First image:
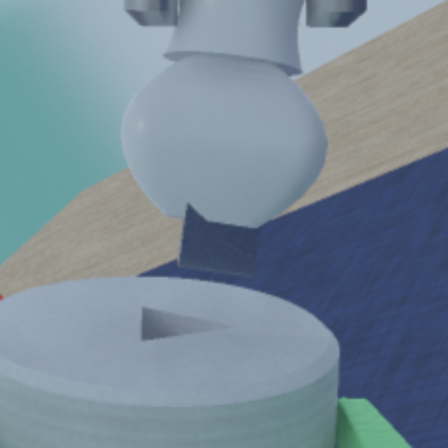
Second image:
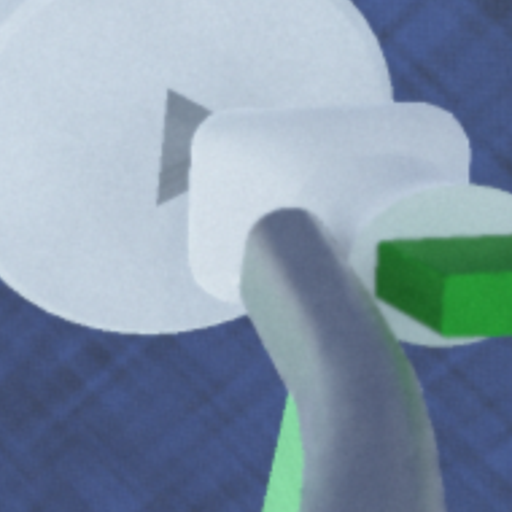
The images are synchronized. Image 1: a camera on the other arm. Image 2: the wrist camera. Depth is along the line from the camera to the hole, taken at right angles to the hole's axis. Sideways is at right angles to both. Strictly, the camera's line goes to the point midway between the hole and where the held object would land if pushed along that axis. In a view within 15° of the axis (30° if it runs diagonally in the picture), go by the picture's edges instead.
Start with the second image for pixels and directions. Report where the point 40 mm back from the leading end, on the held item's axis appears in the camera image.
(463, 271)
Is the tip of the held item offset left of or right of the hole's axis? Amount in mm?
Right, 3.7 mm
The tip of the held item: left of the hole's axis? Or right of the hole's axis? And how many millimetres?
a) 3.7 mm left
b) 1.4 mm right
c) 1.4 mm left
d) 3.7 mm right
d
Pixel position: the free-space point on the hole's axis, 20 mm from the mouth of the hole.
(253, 242)
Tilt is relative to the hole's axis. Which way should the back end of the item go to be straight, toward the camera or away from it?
Away from the camera, by 9°.
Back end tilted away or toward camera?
toward
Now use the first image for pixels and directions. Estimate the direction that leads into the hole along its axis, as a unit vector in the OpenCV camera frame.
[0.00, 0.99, 0.16]
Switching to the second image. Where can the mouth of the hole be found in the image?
(200, 147)
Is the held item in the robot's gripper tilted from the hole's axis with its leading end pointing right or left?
Left
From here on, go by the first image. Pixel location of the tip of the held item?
(202, 269)
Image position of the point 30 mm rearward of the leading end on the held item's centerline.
(236, 33)
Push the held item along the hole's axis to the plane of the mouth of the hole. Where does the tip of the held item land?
(201, 322)
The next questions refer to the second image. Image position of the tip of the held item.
(254, 165)
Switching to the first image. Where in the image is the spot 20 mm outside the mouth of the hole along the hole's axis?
(176, 166)
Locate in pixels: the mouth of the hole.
(173, 324)
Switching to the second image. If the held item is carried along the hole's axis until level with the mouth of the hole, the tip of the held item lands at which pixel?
(236, 135)
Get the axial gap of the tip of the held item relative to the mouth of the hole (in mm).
6.8 mm
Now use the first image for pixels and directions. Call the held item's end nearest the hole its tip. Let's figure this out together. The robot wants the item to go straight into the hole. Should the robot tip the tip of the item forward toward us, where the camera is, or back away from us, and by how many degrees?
Back away from us, 15 degrees.
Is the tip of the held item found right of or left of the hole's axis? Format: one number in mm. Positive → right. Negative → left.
3.5
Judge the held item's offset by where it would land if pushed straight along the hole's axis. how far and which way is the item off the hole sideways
3.5 mm right
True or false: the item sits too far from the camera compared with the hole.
True
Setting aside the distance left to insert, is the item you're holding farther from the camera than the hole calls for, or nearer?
Farther
